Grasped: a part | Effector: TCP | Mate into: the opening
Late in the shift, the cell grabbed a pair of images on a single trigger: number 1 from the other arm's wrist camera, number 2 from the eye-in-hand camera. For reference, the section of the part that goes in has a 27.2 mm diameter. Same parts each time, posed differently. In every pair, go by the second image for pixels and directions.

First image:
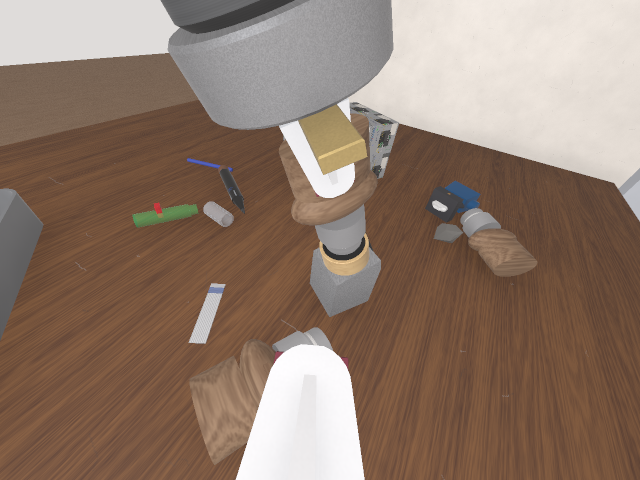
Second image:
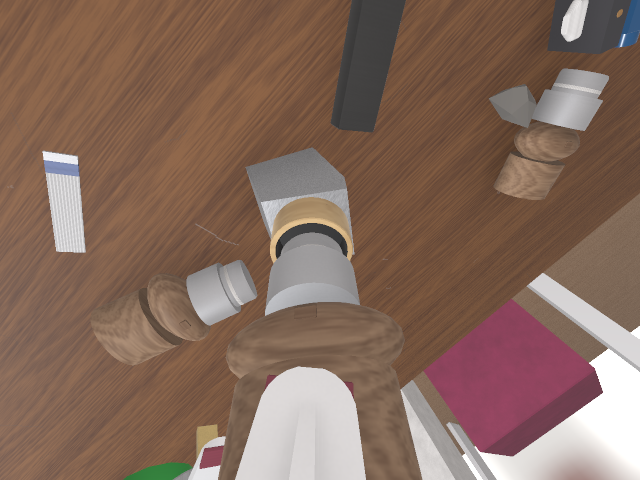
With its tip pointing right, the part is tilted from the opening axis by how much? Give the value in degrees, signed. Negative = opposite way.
0.0

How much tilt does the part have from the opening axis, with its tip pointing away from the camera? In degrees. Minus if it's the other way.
0.0

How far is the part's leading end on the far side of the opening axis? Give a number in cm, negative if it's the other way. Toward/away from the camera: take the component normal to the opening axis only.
0.0

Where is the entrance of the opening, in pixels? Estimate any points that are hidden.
(311, 252)

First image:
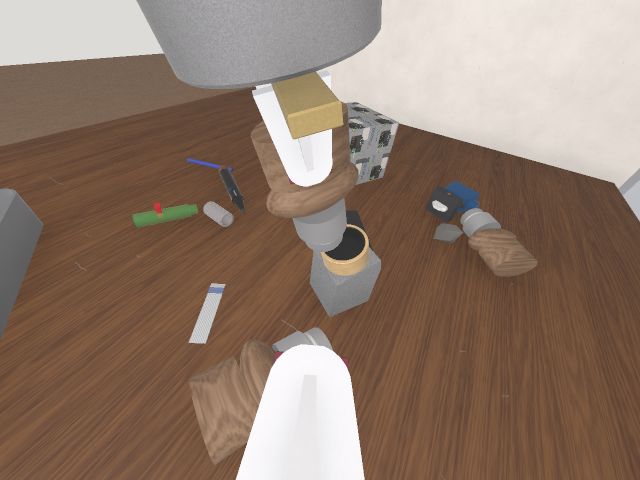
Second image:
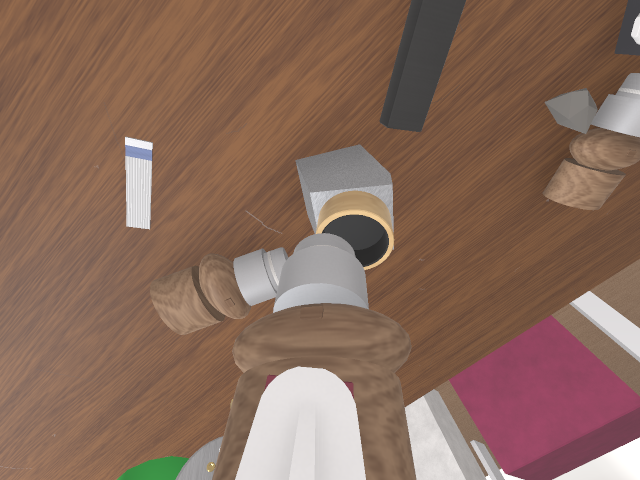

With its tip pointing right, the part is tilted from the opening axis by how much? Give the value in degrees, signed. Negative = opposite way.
-2.5

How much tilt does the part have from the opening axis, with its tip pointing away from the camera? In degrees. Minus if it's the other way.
0.3

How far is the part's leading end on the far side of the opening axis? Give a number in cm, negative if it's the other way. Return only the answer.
-0.1

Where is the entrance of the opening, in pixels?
(354, 243)

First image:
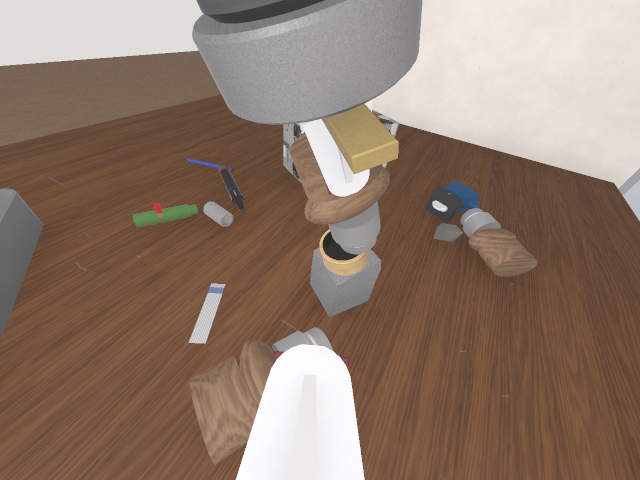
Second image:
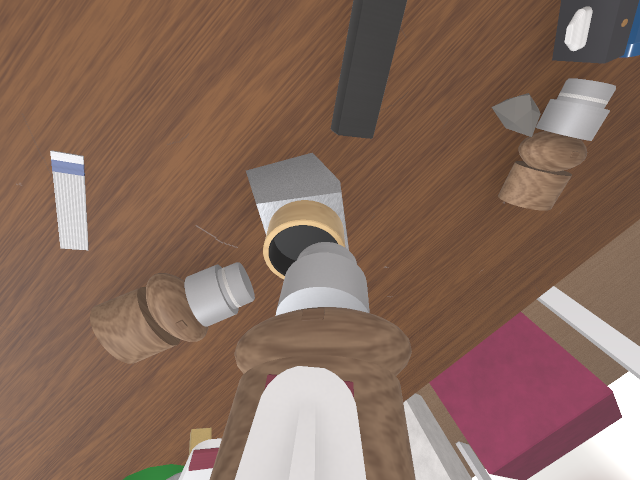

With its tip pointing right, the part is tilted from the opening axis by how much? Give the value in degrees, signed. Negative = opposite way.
3.5

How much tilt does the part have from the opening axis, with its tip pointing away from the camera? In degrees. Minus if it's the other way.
2.4

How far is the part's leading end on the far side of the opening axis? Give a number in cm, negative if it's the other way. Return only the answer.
0.4

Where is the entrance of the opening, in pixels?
(304, 255)

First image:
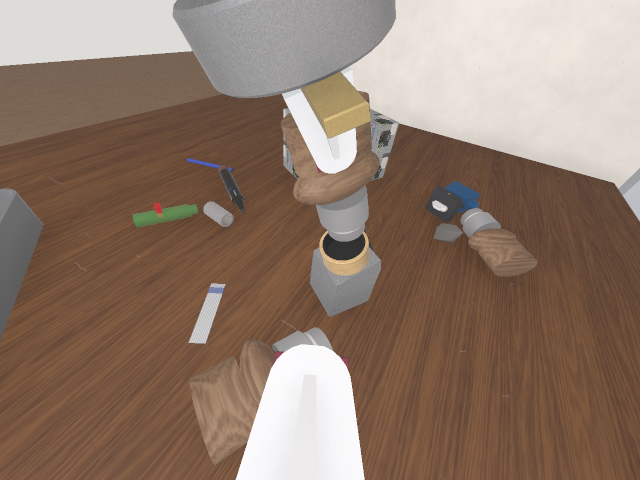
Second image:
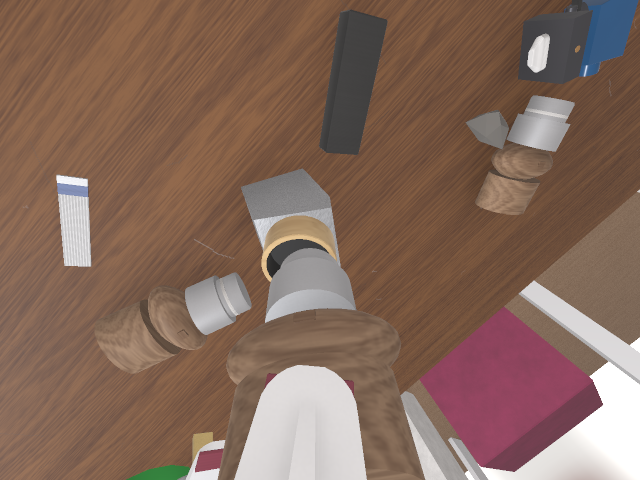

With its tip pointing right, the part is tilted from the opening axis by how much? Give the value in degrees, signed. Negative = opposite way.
-0.5

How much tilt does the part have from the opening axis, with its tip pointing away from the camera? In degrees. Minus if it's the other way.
5.0

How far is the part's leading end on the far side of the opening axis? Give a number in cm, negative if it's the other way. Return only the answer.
-0.4

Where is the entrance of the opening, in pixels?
(299, 265)

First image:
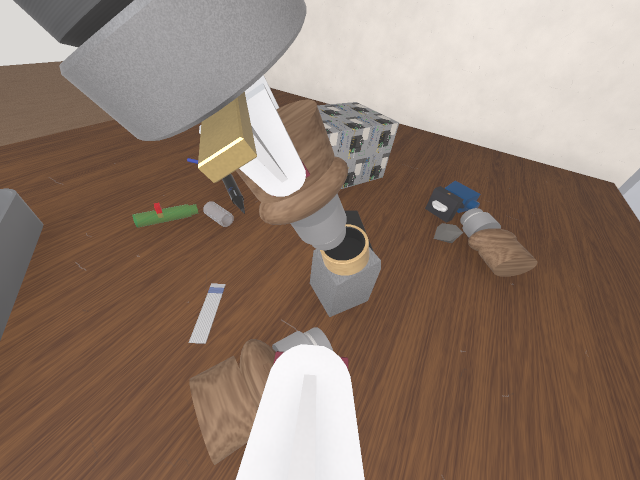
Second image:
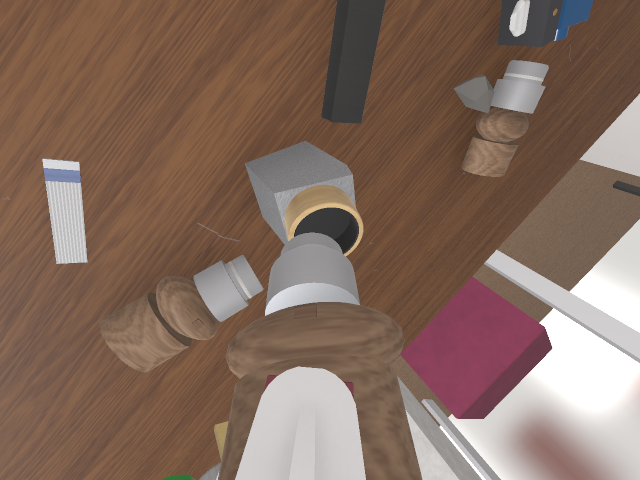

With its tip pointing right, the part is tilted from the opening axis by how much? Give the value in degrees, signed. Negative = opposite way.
8.9

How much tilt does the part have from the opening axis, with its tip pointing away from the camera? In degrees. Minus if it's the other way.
2.5

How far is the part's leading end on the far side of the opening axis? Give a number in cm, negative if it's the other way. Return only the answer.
-0.3

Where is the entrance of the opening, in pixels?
(326, 236)

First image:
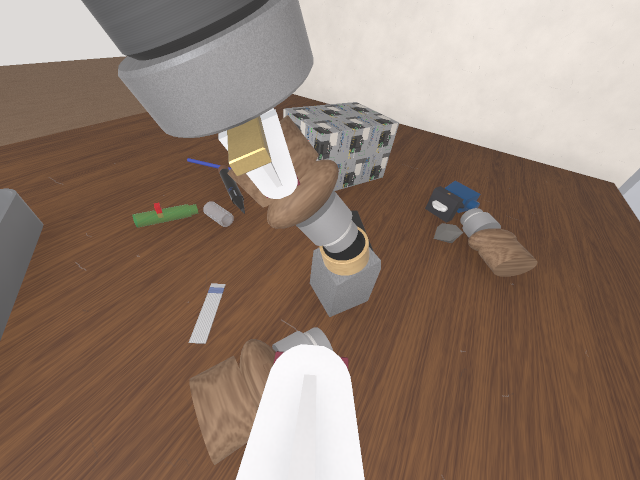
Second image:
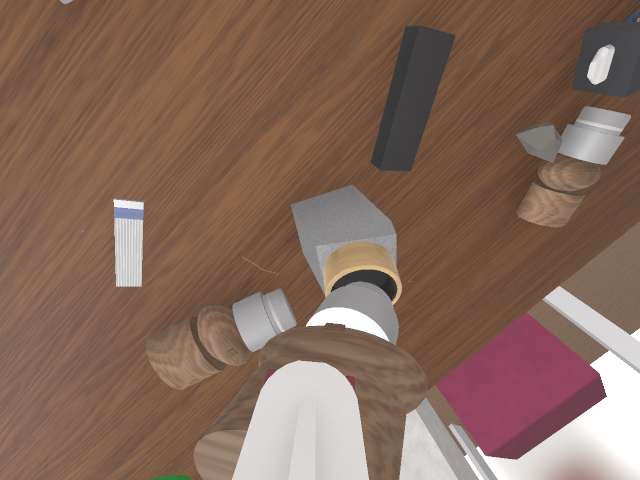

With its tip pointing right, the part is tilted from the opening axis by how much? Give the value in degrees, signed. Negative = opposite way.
17.2

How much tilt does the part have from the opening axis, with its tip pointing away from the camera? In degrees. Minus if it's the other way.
25.5

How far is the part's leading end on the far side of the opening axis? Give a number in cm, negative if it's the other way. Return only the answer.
0.2

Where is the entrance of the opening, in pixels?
(363, 293)
